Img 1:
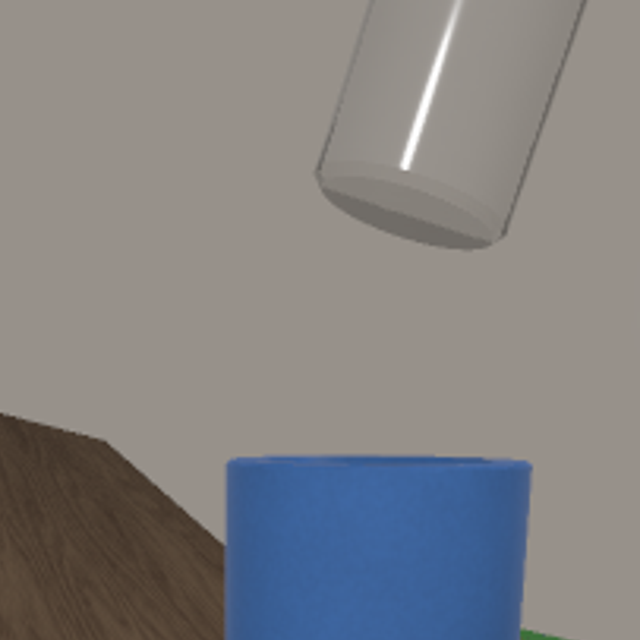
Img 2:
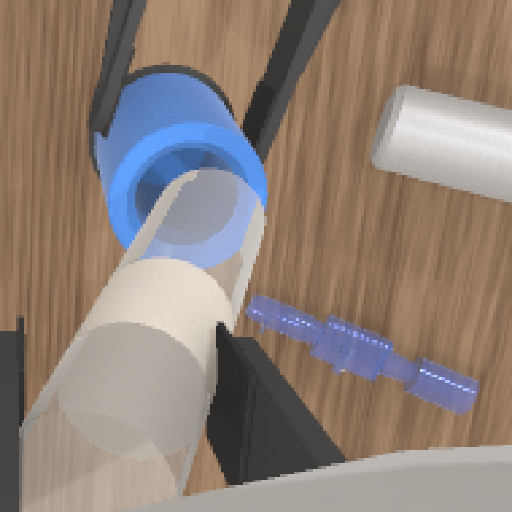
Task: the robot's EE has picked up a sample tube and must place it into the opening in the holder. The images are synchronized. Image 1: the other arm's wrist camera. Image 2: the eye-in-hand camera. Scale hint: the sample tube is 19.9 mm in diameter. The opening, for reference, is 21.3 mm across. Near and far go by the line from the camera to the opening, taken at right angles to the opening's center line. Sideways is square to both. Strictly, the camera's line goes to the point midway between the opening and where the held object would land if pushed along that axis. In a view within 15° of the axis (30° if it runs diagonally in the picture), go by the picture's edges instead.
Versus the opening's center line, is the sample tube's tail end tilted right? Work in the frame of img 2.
no

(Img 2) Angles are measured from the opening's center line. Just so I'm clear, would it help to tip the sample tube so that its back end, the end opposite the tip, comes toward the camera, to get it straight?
No

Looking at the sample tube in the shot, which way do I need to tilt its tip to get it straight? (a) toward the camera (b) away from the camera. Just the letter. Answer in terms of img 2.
a

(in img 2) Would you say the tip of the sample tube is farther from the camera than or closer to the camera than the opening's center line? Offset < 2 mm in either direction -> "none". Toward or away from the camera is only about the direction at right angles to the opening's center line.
closer
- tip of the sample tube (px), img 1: [406, 214]
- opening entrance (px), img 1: [377, 460]
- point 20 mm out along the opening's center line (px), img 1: [384, 261]
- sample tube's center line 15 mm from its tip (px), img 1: [459, 55]
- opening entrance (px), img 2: [187, 201]
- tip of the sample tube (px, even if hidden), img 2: [209, 219]
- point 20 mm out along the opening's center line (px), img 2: [203, 239]
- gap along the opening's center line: 23.7 mm
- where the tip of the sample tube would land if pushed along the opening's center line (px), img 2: [190, 176]
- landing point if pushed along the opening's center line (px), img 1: [396, 461]

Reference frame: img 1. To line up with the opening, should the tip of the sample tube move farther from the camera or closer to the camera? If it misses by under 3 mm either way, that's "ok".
farther

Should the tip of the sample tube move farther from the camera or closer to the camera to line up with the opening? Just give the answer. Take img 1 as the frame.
farther
